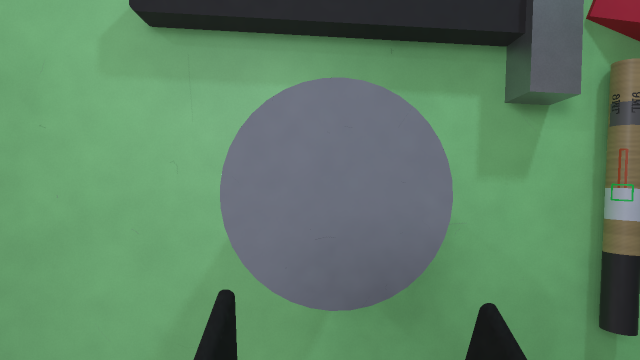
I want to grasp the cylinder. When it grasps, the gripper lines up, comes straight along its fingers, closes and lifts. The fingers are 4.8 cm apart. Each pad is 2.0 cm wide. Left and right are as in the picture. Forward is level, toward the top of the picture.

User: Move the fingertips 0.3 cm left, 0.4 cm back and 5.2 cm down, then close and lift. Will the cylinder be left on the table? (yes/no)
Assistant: yes

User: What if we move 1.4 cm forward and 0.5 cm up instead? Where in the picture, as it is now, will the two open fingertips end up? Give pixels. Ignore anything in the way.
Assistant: (232, 263) and (479, 276)

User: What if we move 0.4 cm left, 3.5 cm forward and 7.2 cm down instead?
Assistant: (263, 171) and (385, 178)

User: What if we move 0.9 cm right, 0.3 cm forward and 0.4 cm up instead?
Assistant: (276, 316) and (519, 328)
